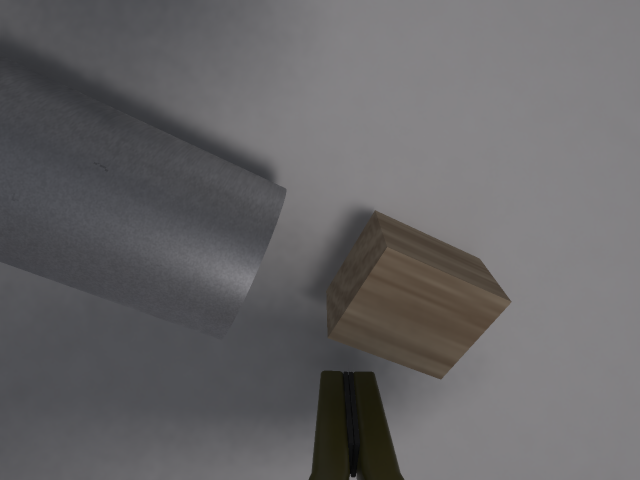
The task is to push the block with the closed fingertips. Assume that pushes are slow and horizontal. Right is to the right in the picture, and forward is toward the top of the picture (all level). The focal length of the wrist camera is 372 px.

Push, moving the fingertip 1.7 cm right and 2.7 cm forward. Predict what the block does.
It slides, and turns counterclockwise by about 25° (seen from above).
